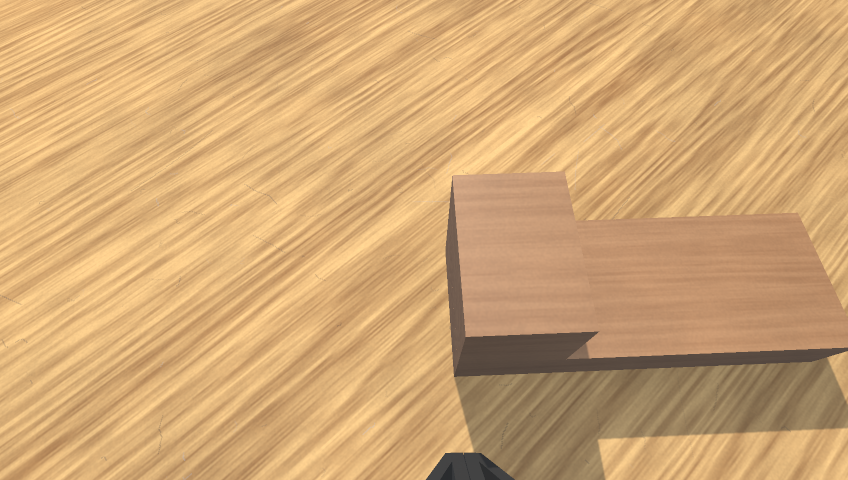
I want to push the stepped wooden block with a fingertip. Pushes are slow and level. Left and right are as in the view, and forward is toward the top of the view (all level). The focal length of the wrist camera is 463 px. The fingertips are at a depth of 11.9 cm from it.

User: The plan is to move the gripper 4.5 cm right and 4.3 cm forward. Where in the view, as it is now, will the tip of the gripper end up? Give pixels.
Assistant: (608, 306)

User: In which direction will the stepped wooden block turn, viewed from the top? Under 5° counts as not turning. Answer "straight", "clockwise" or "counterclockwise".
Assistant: straight

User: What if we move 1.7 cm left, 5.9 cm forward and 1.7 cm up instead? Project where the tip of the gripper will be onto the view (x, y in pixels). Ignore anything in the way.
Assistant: (401, 232)

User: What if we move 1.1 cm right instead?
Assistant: (506, 466)
